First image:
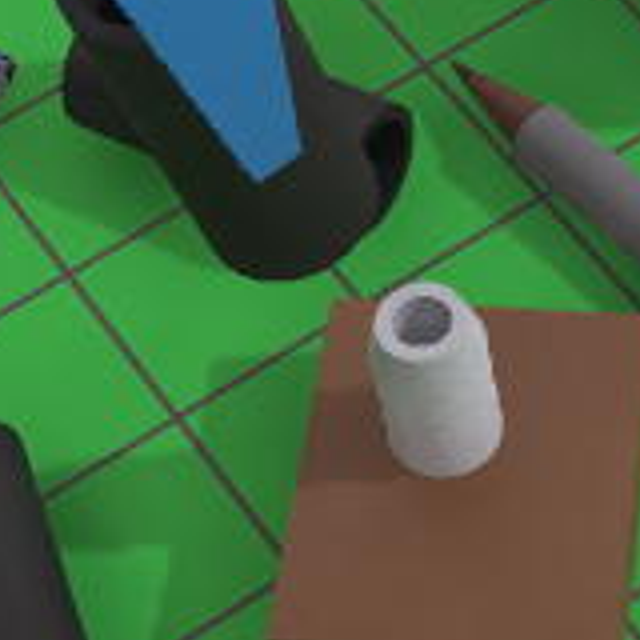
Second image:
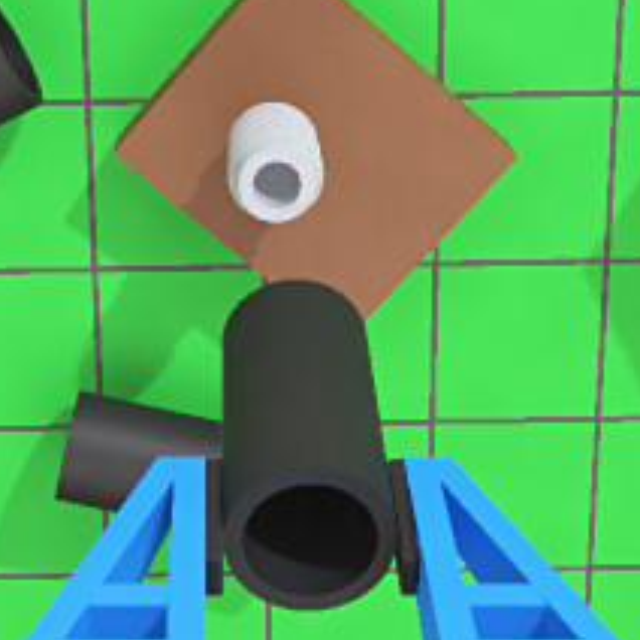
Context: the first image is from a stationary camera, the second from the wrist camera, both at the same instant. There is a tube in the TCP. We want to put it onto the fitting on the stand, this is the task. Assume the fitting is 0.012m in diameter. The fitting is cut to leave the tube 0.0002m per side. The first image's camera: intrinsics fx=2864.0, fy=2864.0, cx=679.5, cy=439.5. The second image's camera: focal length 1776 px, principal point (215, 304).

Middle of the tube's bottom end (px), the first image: (291, 205)
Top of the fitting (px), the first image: (421, 321)
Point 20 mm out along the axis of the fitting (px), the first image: (394, 199)
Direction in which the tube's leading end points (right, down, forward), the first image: [0.18, 0.44, 0.88]
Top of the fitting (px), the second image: (276, 185)
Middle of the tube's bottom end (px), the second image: (294, 342)
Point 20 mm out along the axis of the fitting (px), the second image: (282, 231)
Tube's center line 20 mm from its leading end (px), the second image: (302, 440)
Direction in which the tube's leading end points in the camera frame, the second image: [0.00, -0.47, 0.88]
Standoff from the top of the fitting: 28.5 mm
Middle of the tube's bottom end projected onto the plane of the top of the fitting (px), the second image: (285, 264)
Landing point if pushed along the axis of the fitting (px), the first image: (339, 381)
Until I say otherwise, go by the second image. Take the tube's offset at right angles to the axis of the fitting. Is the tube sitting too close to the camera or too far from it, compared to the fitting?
Too far
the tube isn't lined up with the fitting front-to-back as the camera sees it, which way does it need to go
forward, toward the camera
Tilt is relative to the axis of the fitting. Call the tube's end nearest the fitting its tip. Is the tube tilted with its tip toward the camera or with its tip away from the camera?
It's tilted 9° with its tip toward the camera.
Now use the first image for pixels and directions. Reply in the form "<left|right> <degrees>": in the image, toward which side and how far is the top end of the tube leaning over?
left 8
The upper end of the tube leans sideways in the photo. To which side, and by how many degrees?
Left, 8°
